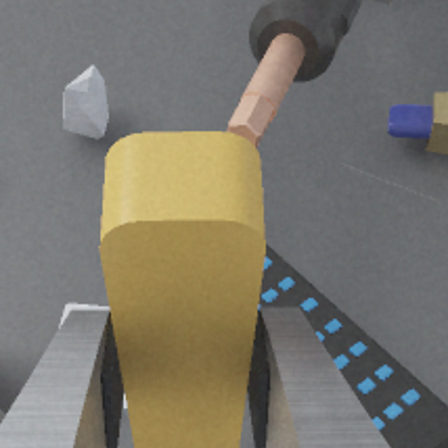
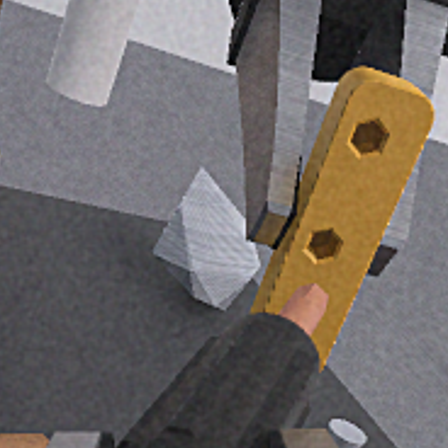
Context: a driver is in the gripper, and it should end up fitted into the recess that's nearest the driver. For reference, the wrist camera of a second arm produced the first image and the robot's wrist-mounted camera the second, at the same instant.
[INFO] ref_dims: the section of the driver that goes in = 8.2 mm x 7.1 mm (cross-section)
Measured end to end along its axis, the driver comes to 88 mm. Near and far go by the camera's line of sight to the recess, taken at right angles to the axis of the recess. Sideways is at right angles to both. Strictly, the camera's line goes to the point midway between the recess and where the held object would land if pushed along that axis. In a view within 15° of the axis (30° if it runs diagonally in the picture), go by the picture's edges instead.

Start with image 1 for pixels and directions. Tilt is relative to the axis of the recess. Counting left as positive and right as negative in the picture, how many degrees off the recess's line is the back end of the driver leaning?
-20.9°

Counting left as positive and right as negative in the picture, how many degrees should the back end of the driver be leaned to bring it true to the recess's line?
20.9°

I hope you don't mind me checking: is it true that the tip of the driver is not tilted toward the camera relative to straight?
No

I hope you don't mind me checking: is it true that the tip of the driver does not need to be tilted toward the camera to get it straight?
Yes

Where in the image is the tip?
[241, 137]

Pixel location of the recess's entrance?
[199, 299]

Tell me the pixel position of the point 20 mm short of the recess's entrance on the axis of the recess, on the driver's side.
[198, 215]

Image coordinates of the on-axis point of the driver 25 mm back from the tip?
[277, 69]

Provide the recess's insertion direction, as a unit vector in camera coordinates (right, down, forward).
[-0.01, 0.88, -0.47]

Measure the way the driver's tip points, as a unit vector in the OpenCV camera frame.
[-0.37, 0.78, -0.50]

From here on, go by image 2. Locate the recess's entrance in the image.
[323, 246]

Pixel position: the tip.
[311, 299]

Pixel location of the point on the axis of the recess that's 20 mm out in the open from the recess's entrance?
[335, 275]

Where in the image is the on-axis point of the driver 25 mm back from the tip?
[281, 342]

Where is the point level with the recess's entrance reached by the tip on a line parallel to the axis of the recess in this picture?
[291, 236]

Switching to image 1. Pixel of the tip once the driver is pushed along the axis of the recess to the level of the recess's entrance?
[249, 298]

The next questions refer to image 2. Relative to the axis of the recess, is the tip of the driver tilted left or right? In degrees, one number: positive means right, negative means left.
19.0
